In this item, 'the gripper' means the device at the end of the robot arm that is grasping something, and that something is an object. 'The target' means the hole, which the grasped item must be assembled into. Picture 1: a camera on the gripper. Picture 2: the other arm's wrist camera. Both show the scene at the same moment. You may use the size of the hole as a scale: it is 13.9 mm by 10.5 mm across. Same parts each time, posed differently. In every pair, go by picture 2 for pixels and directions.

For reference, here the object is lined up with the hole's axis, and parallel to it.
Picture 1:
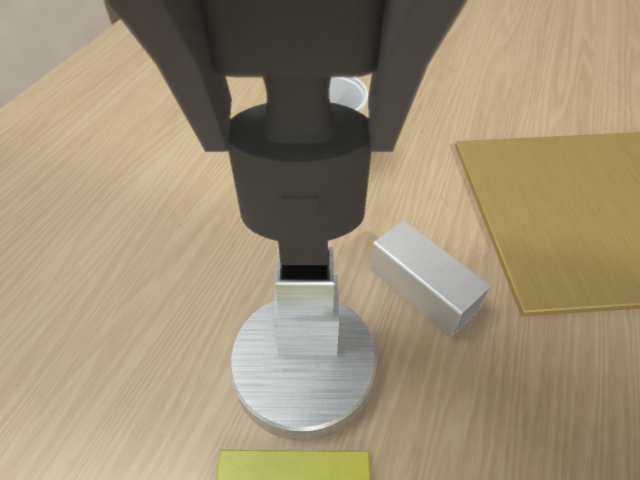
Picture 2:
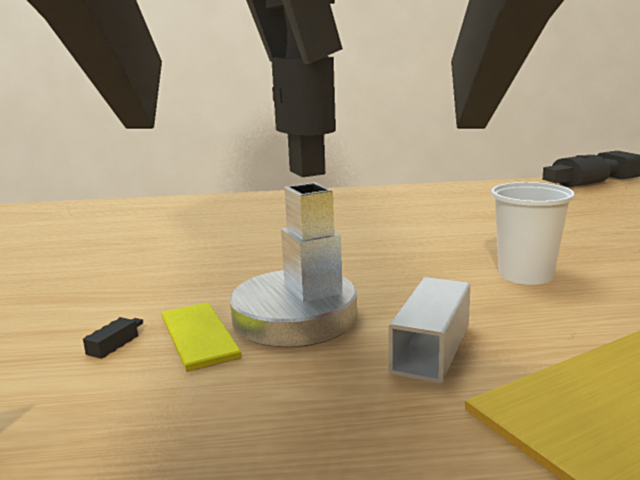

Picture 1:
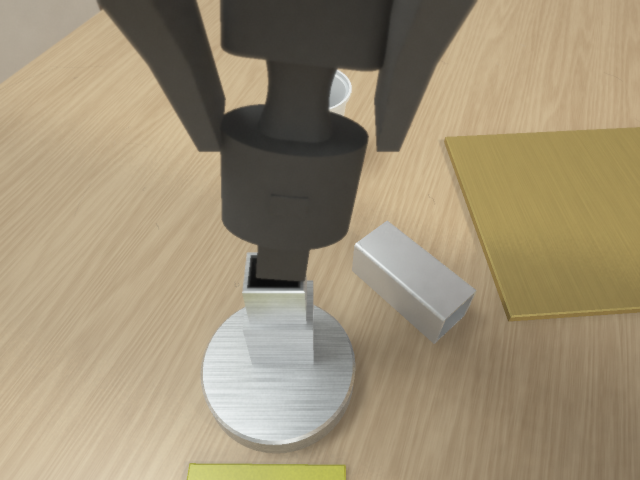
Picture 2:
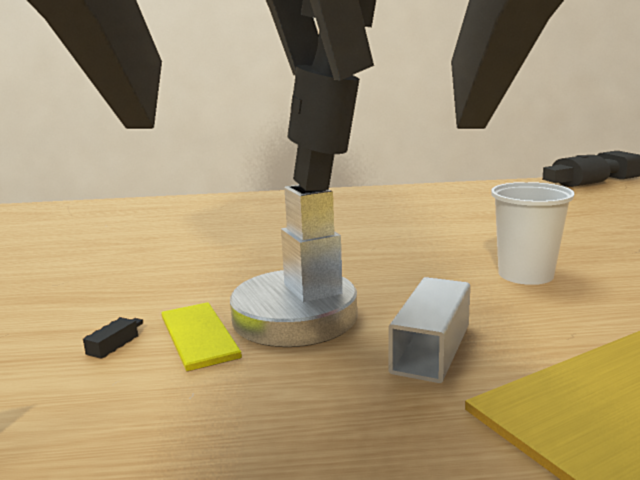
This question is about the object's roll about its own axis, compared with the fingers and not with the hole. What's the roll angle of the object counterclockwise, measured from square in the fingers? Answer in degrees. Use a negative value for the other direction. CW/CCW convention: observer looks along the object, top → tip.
1

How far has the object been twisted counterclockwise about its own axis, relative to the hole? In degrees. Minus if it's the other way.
0

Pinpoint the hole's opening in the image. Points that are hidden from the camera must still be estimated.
(308, 188)

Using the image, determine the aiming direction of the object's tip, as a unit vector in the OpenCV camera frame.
[-0.16, 0.92, 0.36]

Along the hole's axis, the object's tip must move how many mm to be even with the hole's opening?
2 mm

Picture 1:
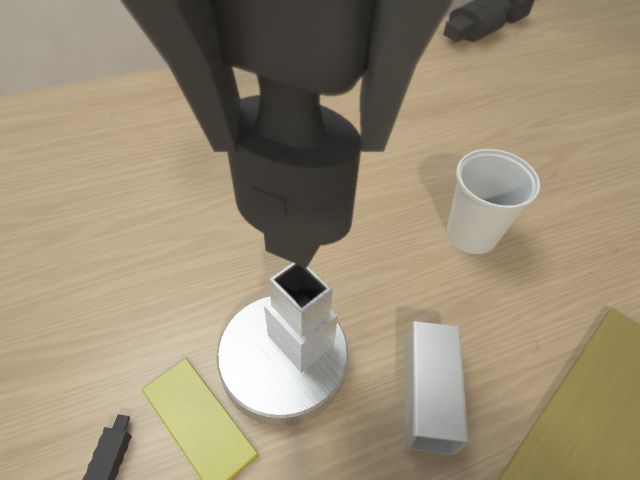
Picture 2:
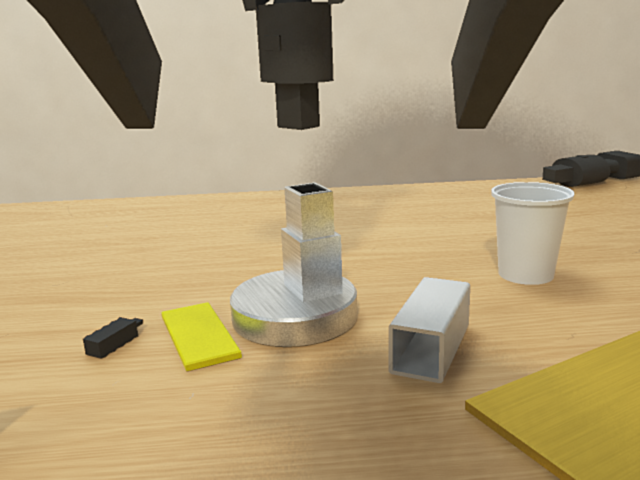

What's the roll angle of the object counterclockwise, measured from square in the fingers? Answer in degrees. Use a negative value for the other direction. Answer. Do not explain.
-26

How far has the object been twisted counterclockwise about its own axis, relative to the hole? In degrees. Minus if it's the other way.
22

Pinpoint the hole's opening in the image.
(308, 188)

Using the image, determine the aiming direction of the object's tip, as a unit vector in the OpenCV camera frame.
[0.03, 0.95, 0.32]

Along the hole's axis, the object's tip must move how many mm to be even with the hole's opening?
25 mm

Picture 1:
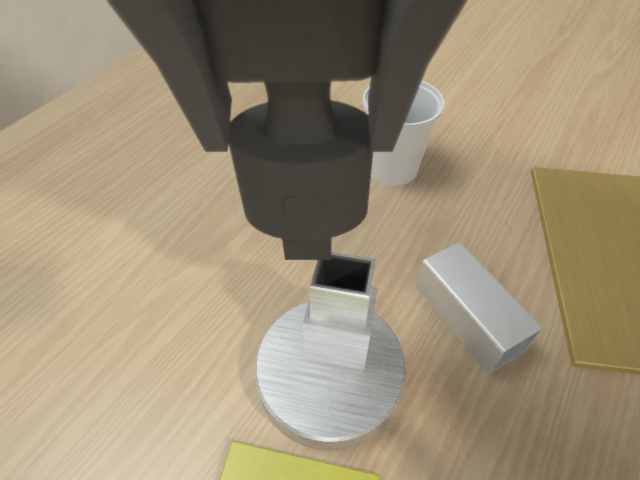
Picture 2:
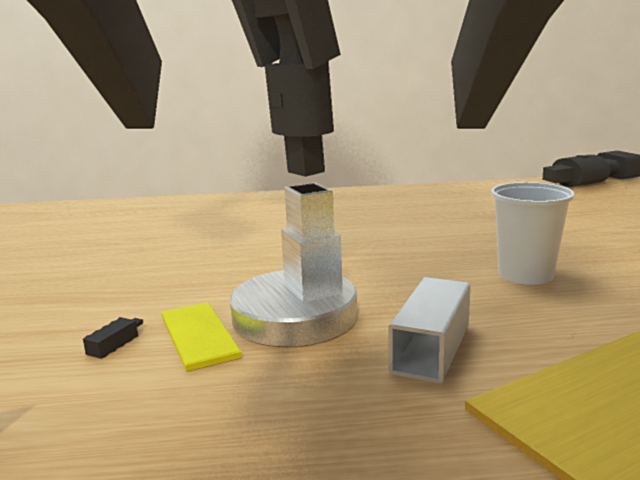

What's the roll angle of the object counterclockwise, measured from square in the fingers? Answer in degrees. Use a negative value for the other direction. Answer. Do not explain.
0

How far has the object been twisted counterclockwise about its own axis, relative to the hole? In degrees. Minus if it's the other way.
12

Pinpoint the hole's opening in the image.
(308, 188)

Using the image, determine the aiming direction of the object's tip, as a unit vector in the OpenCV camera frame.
[0.08, 0.94, 0.33]

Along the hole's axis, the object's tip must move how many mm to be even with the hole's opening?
4 mm

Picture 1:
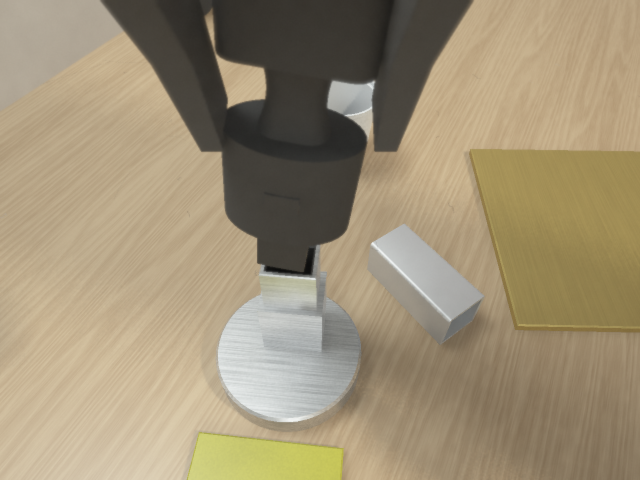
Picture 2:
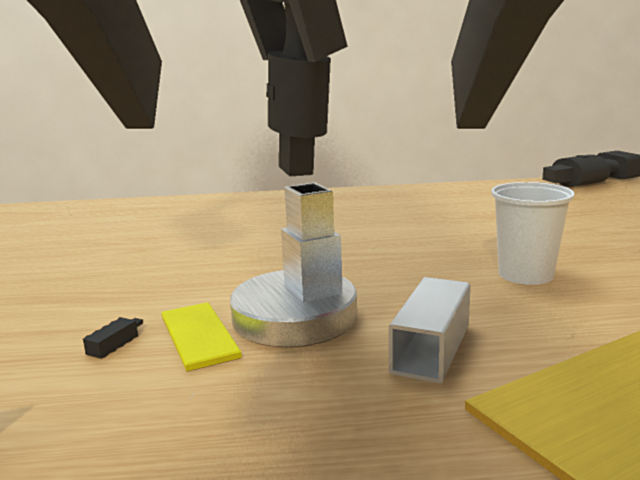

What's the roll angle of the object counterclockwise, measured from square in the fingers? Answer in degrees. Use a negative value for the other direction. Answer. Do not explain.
-8

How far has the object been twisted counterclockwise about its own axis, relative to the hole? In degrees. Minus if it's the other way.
-3

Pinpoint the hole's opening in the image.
(308, 188)

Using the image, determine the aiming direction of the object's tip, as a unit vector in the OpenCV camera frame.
[-0.05, 0.92, 0.39]

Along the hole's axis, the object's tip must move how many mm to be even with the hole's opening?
8 mm
